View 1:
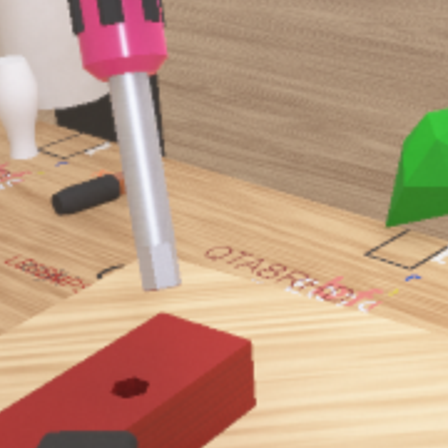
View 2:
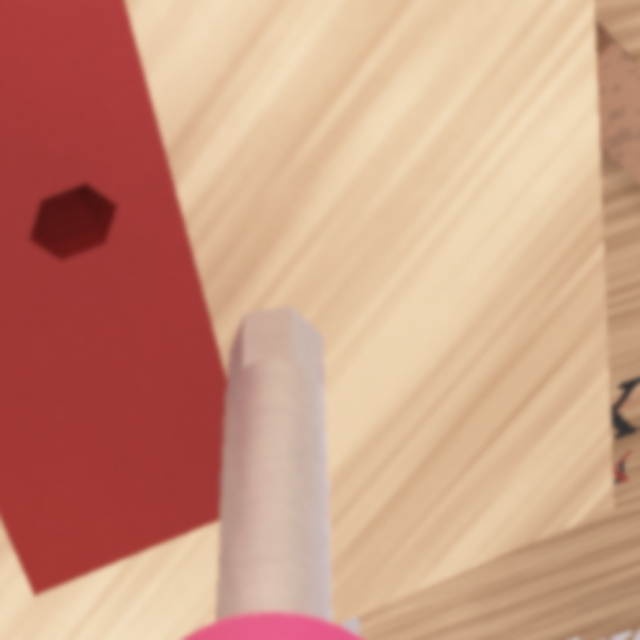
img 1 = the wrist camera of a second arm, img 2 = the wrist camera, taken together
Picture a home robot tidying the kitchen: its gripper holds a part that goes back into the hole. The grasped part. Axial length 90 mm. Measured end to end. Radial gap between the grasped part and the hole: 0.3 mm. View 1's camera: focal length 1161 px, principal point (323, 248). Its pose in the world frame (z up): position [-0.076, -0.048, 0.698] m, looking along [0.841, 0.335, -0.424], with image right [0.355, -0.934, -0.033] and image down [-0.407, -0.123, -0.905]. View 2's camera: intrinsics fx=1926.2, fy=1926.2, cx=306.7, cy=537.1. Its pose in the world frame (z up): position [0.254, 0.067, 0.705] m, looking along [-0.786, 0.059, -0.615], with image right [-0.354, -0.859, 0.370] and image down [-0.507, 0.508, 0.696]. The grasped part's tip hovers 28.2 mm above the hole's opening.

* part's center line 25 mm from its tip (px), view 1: (144, 177)
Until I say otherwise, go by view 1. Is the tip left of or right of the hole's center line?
right
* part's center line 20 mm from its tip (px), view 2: (275, 466)
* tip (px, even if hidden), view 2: (276, 341)
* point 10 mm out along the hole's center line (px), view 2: (103, 283)
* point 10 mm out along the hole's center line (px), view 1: (125, 350)
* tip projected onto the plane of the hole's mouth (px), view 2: (176, 165)
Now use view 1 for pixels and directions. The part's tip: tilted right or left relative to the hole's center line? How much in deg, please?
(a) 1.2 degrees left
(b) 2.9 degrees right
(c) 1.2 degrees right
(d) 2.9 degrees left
b
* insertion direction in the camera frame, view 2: [-0.37, -0.70, 0.62]
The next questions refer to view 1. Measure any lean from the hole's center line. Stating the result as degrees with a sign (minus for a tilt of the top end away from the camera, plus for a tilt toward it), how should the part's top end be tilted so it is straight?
+23.7°
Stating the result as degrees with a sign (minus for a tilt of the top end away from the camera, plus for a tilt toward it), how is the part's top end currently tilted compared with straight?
-23.7°
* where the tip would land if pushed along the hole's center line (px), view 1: (174, 397)
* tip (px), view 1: (162, 289)
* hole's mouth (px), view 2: (73, 222)
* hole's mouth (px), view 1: (130, 387)
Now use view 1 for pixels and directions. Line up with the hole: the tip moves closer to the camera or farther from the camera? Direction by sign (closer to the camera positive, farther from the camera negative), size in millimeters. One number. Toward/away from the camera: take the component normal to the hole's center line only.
-6.8
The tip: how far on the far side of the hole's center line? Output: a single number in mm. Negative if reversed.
-6.8
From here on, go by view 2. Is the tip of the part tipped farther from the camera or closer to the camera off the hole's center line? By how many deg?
17.8 degrees farther
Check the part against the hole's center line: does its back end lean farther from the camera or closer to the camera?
closer
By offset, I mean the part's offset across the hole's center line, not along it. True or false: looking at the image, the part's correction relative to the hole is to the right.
False
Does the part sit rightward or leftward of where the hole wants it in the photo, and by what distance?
Rightward, 11.9 mm
